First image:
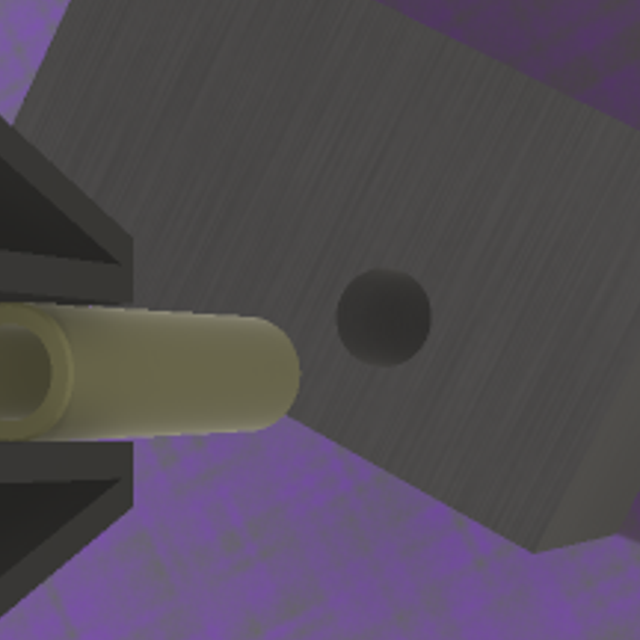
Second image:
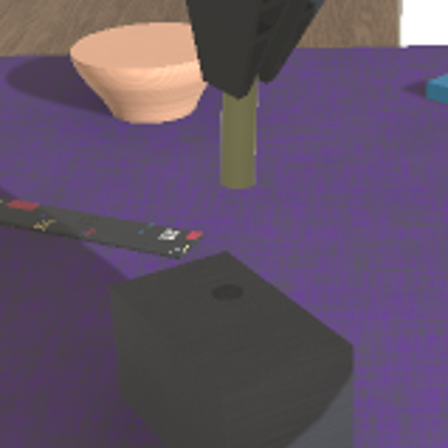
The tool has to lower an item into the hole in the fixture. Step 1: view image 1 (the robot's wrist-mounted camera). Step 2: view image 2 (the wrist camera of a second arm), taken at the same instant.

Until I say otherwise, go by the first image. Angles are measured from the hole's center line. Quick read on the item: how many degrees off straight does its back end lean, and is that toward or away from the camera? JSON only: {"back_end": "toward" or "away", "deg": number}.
{"back_end": "away", "deg": 4}

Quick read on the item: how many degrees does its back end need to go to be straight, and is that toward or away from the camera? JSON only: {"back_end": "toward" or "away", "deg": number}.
{"back_end": "toward", "deg": 4}

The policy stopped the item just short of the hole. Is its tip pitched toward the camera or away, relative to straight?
Its tip is pitched toward the camera.

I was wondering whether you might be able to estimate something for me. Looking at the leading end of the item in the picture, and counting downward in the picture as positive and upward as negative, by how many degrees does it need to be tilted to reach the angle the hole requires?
+2°

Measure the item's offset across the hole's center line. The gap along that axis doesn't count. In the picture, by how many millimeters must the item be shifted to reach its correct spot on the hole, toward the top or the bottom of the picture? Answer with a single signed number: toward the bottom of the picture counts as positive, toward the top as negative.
-5 mm

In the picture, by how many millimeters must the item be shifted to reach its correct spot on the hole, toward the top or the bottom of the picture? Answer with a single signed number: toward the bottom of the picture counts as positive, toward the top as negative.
-5 mm
